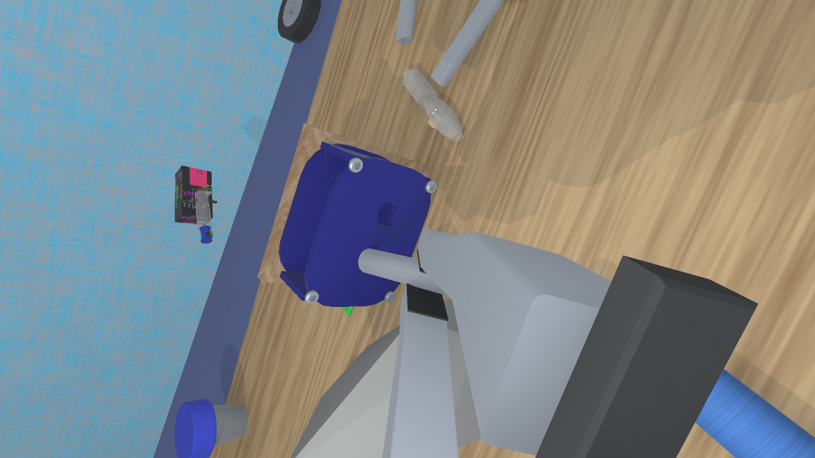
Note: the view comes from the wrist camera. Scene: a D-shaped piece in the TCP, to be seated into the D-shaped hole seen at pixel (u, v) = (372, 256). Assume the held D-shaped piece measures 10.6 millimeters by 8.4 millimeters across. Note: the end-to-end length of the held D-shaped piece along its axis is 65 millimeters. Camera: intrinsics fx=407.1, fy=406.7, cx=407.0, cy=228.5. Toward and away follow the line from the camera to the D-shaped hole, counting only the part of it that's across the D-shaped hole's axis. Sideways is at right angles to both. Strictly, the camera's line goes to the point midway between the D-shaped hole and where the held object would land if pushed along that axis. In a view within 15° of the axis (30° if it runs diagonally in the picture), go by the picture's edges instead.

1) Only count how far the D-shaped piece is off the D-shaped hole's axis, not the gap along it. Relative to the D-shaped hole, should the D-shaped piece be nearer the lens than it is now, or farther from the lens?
Farther

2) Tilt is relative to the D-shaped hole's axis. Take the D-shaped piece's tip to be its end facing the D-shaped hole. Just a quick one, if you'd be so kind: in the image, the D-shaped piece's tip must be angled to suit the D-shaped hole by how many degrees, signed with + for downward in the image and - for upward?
-15°

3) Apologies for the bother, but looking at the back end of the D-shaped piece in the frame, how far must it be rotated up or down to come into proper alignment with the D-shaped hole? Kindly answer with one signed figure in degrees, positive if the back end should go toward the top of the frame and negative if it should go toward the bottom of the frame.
-15°
